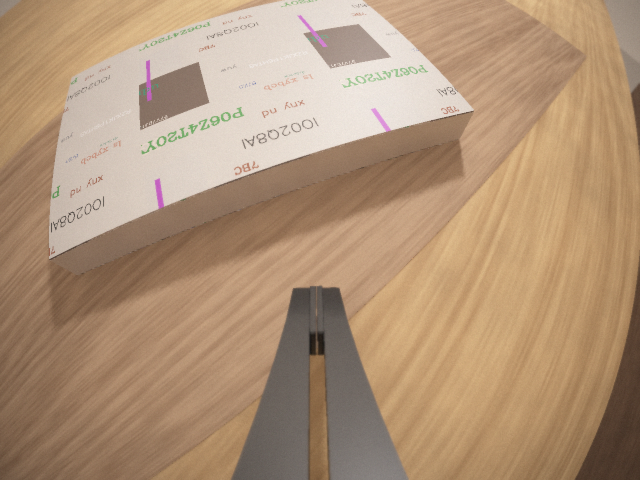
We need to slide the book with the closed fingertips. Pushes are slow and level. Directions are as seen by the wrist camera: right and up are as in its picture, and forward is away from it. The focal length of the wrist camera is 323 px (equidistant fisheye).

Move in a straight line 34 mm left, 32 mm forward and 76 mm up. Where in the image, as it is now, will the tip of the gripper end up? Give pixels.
(242, 116)

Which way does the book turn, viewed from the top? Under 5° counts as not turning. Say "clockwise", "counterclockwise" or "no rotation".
no rotation

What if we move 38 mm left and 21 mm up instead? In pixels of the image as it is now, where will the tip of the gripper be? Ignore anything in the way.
(206, 233)
